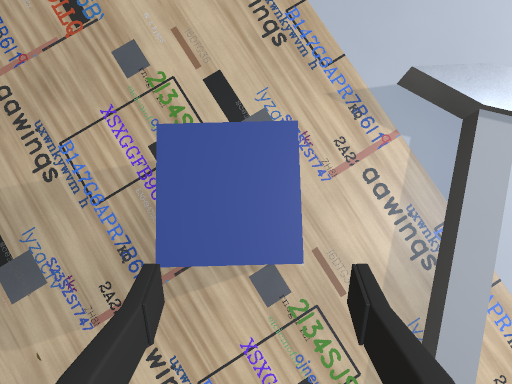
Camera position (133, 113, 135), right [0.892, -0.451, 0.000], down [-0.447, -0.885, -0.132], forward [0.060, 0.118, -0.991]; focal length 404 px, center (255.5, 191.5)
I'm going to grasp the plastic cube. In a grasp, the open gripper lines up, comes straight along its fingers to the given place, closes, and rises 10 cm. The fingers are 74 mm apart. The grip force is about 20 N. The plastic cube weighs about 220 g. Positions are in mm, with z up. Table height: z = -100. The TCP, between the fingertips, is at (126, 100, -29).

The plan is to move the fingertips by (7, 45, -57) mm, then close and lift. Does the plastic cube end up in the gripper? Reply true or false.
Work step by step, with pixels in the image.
Open fingertips: (162, 193) and (296, 193)
Their height above the table: 14 mm
Way in: clear.
The fingers overlap it by 61 mm from their tips.
Width at the pads: 62 mm
Once gripped, the pads press on it head-on.
Weight: about 220 g
Center of mass: (232, 200)
The pads can hold that.
Answer: true
